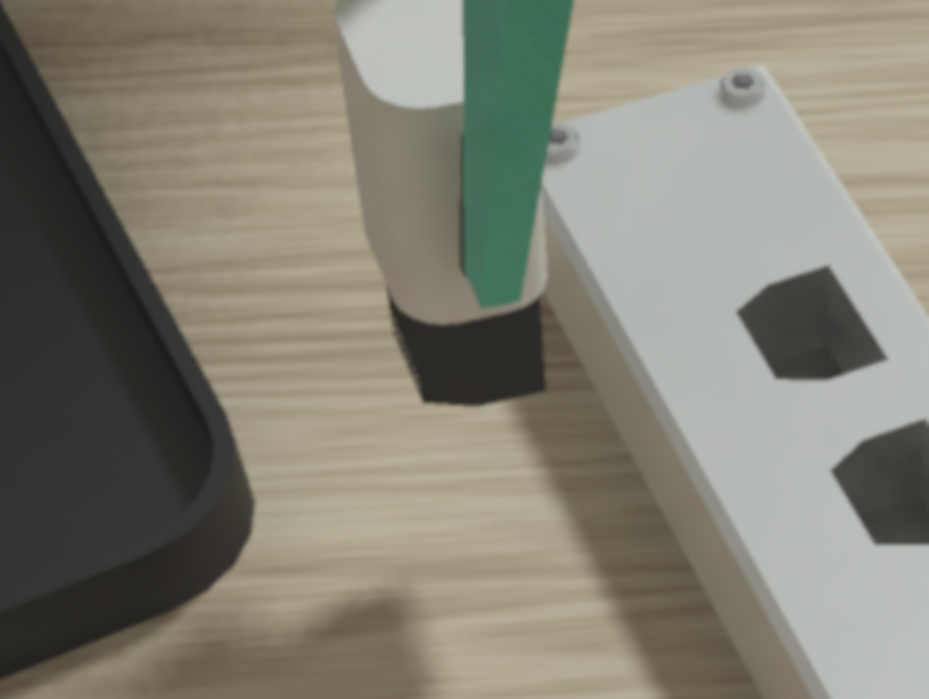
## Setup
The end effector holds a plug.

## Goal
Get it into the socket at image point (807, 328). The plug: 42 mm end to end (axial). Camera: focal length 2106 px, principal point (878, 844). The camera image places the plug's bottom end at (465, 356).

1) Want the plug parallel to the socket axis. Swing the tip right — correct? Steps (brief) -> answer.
Tip at (465, 356)
30 mm back along its center line: (442, 135)
If it were straight, that would be at (427, 149)
The difference has a component of 15.1 px right
At about 9.97 px/mm, that's 15.1 / 9.97 = 1.5 mm
Its rear end leans asin(1.5 / 30) = 3° that way, so its tip points left
Answer: Yes
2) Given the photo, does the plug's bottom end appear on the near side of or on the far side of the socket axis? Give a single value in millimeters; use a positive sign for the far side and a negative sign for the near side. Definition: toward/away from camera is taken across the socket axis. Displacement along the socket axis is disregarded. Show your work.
Tip at (465, 356), socket at (807, 328)
Gap along the axis ≈ 12.6 mm
Pushed straight in, it lands at (479, 430)
Its miss has a component of 81.8 px to the near side
Scale that way ≈ 6.25 px/mm
Offset = 81.8 / 6.25 = 13.1 mm
Answer: -13.1
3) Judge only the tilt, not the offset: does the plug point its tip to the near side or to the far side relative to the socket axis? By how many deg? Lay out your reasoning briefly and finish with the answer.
Tip at (465, 356)
30 mm back along its center line: (442, 135)
If it were straight, that would be at (427, 149)
The difference has a component of 14.1 px to the far side
At about 6.89 px/mm, that's 14.1 / 6.89 = 2.0 mm
Its rear end leans asin(2.0 / 30) = 4° that way, so its tip points to the near side
Answer: Near side, 4°
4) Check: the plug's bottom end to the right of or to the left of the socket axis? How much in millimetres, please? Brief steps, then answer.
Tip at (465, 356), socket at (807, 328)
Gap along the axis ≈ 12.6 mm
Pushed straight in, it lands at (479, 430)
Its miss has a component of 334.7 px left
Scale that way ≈ 8.28 px/mm
Offset = 334.7 / 8.28 = 40.4 mm
Answer: Left, 40.4 mm
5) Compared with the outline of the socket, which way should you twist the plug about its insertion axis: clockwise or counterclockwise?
Twist it counterclockwise.
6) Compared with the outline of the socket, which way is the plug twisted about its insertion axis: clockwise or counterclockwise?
It's twisted clockwise.
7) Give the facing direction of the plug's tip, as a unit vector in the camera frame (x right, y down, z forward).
[-0.08, 0.56, 0.82]
